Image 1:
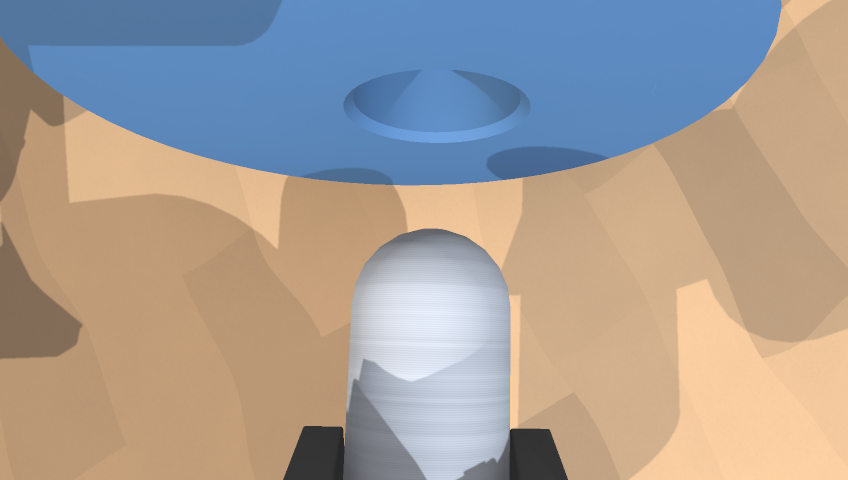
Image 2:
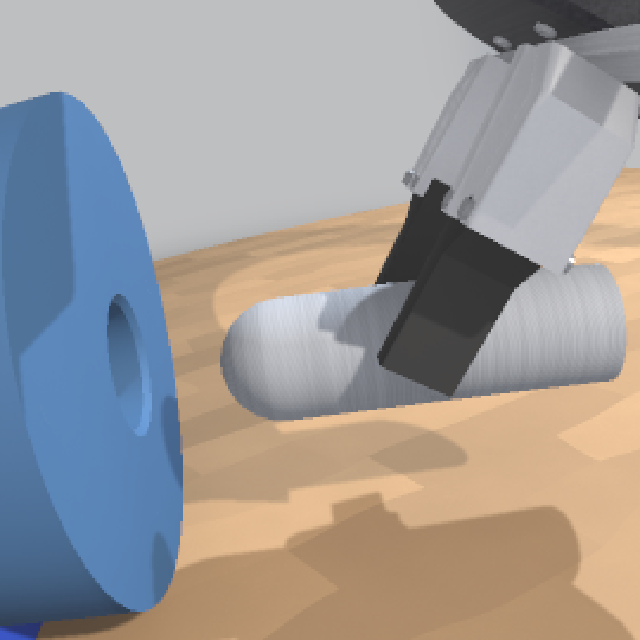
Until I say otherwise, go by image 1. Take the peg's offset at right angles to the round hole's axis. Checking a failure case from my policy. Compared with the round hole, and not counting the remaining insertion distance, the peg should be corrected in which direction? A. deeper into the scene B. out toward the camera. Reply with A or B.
B
